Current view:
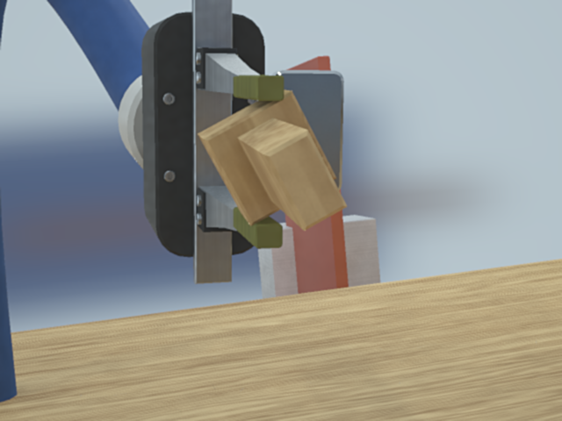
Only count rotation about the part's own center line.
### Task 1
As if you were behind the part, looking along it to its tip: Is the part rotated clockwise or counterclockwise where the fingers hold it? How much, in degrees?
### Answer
28° clockwise

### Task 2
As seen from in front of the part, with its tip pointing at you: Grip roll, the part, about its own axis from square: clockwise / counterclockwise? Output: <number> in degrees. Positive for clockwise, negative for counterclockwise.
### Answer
-28

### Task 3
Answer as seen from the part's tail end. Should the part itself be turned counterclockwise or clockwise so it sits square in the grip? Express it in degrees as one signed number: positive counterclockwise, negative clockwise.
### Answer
28
